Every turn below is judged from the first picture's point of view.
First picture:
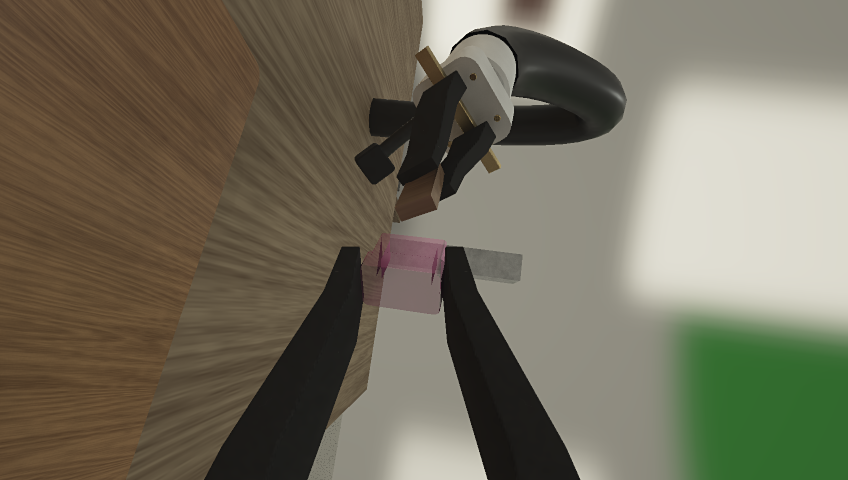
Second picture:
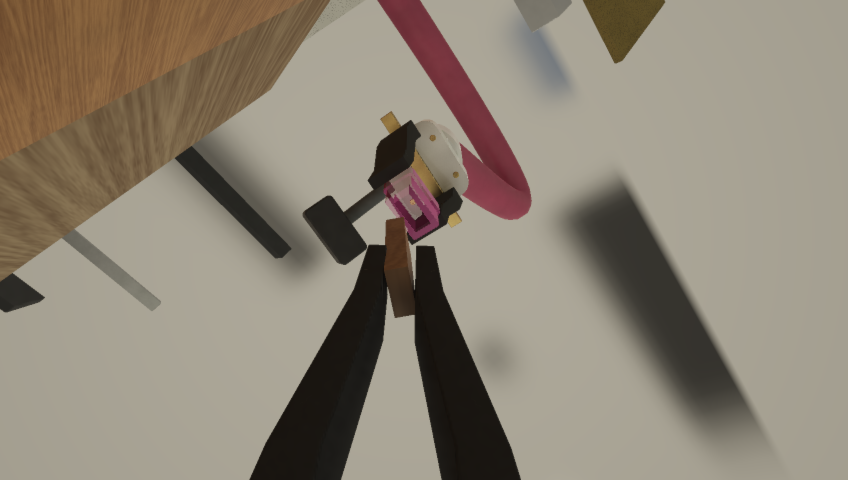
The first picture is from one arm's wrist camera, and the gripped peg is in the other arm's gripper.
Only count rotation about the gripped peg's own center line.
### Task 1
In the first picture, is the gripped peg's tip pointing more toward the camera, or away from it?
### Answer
toward

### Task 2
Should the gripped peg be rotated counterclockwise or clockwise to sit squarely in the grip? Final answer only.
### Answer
counterclockwise

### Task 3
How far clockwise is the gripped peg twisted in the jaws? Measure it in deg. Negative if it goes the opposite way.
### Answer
10.9
